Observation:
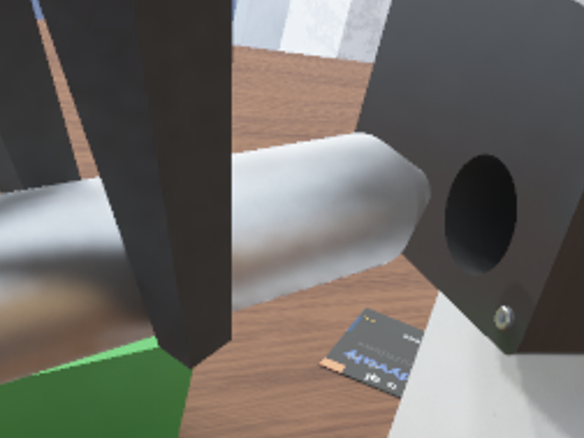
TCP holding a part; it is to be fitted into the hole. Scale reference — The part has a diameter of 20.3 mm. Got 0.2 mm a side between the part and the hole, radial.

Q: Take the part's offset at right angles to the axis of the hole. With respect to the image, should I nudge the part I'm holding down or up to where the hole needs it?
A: down
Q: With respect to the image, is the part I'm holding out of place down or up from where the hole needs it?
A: up
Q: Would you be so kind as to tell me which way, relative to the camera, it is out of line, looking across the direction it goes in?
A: Toward the camera
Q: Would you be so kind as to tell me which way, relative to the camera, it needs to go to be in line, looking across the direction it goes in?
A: Away from the camera
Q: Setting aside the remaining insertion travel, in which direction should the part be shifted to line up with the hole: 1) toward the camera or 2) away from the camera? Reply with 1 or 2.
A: 2
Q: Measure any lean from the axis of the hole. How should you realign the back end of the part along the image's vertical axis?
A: Tilt it up
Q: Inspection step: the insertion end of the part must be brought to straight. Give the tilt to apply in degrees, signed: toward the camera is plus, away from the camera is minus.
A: 17°
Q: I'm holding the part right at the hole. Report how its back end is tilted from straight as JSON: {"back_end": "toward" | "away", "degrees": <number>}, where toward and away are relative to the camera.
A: {"back_end": "toward", "degrees": 17}
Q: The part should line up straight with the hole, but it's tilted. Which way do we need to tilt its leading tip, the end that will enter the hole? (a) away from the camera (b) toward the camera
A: b
